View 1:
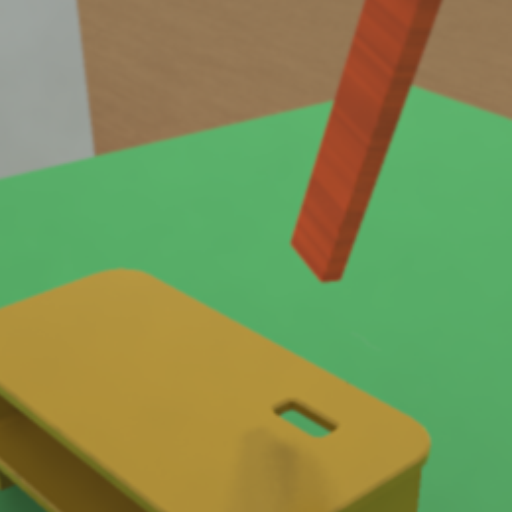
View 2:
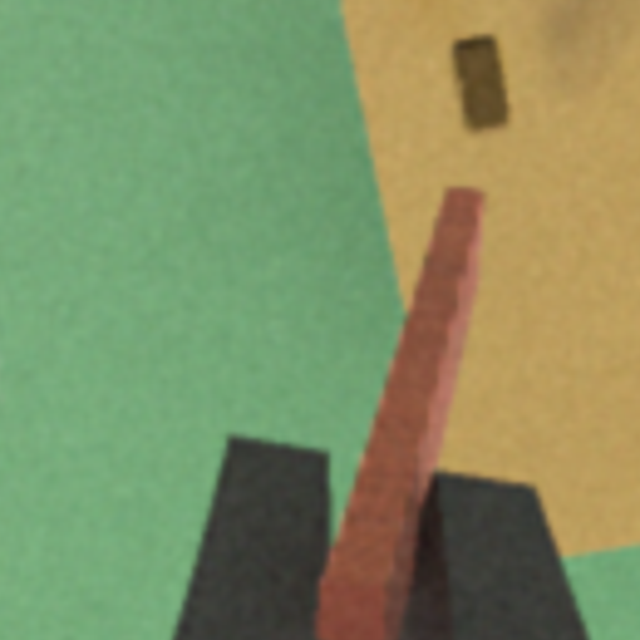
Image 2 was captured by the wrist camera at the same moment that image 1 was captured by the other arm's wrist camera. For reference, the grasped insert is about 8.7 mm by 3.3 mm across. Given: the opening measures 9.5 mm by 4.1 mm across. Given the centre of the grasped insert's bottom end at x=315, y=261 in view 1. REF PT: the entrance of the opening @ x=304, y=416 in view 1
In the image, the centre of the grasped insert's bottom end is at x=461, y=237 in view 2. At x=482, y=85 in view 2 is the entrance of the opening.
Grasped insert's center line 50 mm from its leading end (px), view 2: x=395, y=487
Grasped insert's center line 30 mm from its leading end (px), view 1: x=392, y=31
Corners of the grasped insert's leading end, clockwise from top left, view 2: x=445, y=185, x=485, y=189, x=478, y=289, x=438, y=285
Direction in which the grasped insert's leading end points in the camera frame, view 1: [-0.23, 0.68, 0.69]

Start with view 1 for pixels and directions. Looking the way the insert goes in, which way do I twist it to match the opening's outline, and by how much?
Counterclockwise, 12°

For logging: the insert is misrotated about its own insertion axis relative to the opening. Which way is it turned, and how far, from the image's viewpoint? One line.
clockwise 12 degrees
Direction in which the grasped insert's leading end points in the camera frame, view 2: [0.11, -0.13, 0.99]

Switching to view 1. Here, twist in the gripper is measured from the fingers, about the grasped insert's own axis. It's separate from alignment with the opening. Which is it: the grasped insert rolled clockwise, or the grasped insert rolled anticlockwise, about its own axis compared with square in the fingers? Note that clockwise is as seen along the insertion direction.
Anticlockwise
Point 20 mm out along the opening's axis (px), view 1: x=306, y=286
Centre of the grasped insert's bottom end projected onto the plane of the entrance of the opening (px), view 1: x=312, y=402

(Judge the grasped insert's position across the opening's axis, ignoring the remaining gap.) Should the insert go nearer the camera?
Yes

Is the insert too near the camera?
No

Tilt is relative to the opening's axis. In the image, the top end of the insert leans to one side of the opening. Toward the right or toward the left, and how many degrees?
Toward the right, 15°
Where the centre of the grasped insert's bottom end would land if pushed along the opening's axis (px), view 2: x=449, y=109

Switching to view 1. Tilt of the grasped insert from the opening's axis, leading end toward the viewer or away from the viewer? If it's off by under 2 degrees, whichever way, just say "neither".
Away

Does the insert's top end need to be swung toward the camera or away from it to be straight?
The top end needs to be swung away from the camera.

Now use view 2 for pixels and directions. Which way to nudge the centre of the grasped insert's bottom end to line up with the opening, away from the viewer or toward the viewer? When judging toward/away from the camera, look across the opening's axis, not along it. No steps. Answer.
Toward

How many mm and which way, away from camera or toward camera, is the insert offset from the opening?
2.1 mm away from the camera.
